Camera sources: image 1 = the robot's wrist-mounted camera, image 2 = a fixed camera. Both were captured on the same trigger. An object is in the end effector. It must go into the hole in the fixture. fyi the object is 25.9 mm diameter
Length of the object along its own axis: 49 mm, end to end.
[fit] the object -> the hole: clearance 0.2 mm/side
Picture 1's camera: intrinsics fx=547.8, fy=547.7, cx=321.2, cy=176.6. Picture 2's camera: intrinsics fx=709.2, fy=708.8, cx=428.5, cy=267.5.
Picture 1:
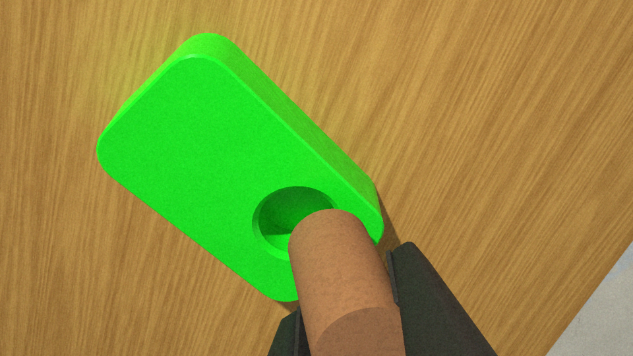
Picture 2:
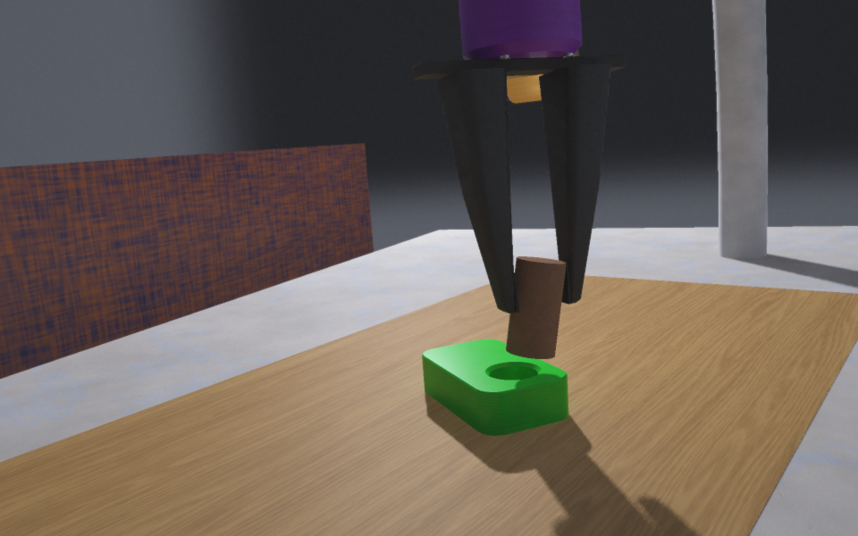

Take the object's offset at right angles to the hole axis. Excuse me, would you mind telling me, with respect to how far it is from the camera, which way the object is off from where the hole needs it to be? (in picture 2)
Too near the camera

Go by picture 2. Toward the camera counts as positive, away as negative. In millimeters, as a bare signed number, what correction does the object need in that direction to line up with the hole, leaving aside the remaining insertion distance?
-2.7

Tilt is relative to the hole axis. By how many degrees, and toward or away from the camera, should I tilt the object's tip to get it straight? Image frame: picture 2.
4 degrees, away from the camera.

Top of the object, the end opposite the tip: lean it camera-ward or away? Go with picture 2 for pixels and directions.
Camera-ward

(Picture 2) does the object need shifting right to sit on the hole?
no

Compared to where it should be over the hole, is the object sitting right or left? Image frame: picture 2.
right

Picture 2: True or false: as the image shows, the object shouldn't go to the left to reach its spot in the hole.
False

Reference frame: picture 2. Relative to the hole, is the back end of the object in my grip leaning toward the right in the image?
Yes
